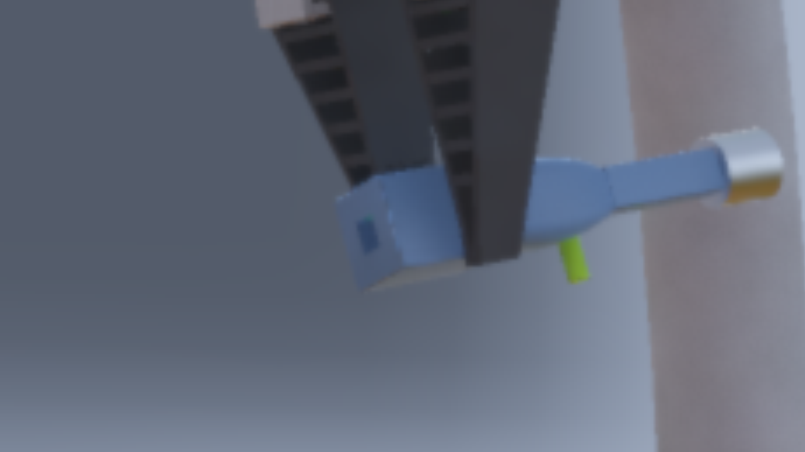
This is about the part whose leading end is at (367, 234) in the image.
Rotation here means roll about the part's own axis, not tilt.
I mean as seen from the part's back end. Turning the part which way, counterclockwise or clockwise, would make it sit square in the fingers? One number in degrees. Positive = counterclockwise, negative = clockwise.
13
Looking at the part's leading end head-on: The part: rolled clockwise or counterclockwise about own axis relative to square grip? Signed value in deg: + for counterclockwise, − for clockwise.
13
